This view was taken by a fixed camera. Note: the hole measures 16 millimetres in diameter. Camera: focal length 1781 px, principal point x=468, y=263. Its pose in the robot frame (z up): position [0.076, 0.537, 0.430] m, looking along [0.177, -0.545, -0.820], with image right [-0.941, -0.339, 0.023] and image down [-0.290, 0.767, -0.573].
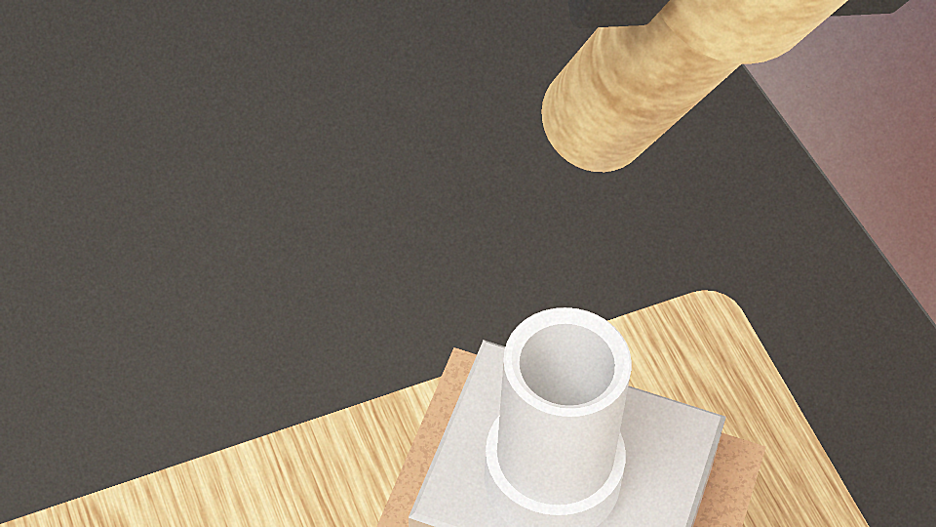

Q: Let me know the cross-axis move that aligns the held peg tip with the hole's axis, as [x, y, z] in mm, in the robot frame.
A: [-1.0, 1.9, 0.0]
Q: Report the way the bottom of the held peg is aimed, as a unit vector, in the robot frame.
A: [0.32, -0.26, -0.91]
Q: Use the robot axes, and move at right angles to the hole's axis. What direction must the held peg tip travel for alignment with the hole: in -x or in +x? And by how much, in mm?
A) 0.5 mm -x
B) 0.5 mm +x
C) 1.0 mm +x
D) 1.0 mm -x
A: D
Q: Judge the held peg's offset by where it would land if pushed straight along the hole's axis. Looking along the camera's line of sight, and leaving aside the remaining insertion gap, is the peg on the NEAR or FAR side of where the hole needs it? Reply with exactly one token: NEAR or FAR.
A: FAR
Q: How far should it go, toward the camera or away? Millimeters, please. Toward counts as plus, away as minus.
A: +2.1 mm
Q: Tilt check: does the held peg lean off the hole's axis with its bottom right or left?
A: left
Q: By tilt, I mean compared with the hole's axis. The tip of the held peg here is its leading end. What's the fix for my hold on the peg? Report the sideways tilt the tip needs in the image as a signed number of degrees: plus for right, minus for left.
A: 15°
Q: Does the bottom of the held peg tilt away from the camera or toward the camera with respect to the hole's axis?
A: away
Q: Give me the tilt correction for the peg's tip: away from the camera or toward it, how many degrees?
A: Toward the camera, 19°
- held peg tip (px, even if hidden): x=594, y=119
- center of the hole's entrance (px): x=567, y=359
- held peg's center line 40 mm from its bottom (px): x=695, y=16
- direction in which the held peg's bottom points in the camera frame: [-0.23, 0.23, 0.95]
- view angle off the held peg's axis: 25 deg
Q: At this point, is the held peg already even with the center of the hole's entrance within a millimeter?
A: no
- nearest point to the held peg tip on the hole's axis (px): x=597, y=131
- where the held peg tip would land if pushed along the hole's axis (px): x=565, y=348
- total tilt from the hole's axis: 24 deg
